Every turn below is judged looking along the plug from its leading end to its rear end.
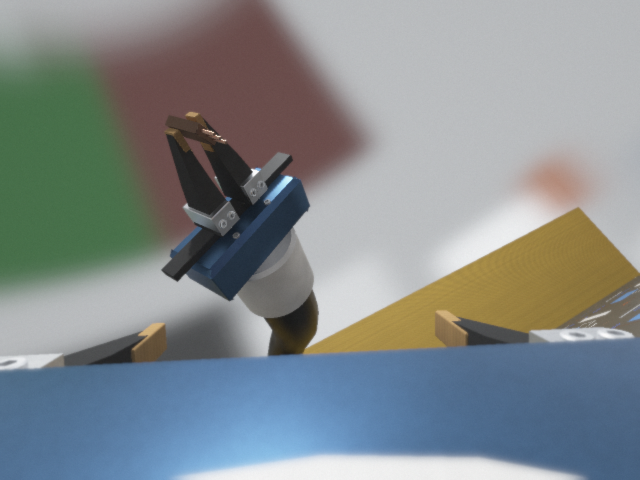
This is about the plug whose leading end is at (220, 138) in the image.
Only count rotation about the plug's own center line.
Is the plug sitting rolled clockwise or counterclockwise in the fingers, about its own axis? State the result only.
Counterclockwise
